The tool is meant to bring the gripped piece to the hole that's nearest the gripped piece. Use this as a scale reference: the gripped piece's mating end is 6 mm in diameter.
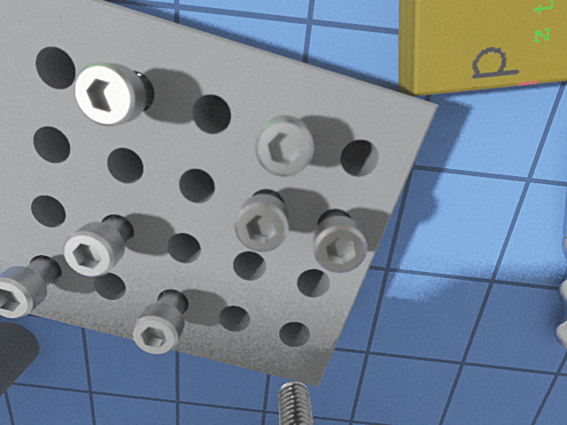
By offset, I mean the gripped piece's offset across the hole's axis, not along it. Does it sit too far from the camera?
Yes.

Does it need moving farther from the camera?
No.

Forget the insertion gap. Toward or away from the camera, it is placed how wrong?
Too far away from the camera

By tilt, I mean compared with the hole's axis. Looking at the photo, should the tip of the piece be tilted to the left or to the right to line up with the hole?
To the right.

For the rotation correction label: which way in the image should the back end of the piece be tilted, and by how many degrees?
Left, 5°
